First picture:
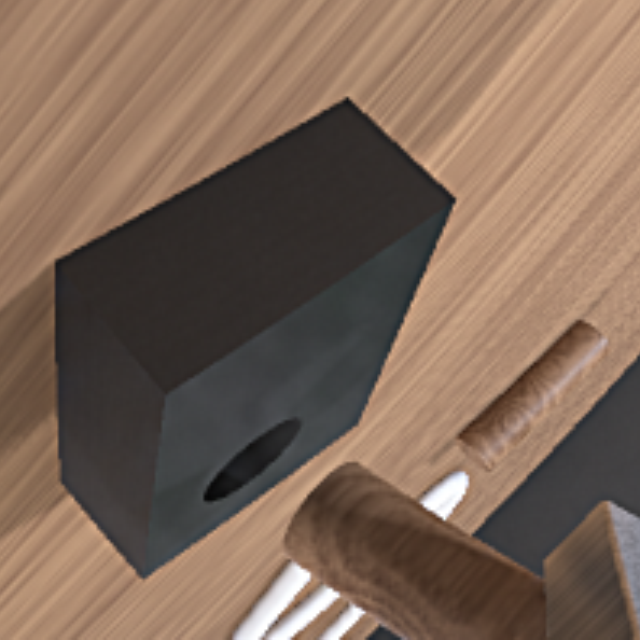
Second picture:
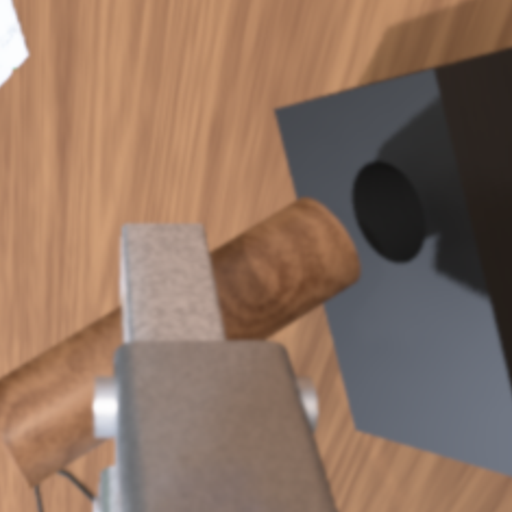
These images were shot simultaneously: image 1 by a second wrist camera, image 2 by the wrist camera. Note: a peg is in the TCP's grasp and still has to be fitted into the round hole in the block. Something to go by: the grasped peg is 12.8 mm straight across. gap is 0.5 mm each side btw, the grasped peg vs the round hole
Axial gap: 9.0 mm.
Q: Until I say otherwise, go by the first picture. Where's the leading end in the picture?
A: (323, 510)
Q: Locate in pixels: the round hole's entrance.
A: (253, 460)
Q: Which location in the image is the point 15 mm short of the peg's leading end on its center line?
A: (443, 590)
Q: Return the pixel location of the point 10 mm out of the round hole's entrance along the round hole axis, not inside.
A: (319, 528)
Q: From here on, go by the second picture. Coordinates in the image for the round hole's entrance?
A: (387, 212)
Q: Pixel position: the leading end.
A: (325, 241)
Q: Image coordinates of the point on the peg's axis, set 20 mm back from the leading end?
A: (196, 321)
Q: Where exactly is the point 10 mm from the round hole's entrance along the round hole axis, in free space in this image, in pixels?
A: (323, 233)
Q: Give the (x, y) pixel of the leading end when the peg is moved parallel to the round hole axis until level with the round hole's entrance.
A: (382, 222)
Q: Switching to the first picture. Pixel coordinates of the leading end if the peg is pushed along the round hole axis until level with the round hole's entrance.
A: (264, 449)
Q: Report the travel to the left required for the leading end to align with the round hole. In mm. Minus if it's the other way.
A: 1.7
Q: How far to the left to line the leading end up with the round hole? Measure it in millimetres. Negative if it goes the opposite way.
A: 1.7
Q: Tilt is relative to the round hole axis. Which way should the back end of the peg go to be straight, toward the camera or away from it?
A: Away from the camera, by 11°.
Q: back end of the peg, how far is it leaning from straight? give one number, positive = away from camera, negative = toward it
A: -11°
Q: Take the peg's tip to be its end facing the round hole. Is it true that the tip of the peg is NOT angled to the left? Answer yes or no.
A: no
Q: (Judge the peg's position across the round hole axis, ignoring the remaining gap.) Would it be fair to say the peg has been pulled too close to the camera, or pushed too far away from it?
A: pulled
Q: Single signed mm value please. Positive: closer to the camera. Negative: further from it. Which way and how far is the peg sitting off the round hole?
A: 0.7
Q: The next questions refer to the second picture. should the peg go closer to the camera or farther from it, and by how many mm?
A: closer to the camera, 1.5 mm
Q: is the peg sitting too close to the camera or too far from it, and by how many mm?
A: too far from the camera, 1.5 mm
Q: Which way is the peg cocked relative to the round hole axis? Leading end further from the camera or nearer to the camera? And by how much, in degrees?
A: 8 deg nearer
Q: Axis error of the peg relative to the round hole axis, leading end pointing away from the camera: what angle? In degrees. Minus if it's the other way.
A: -8
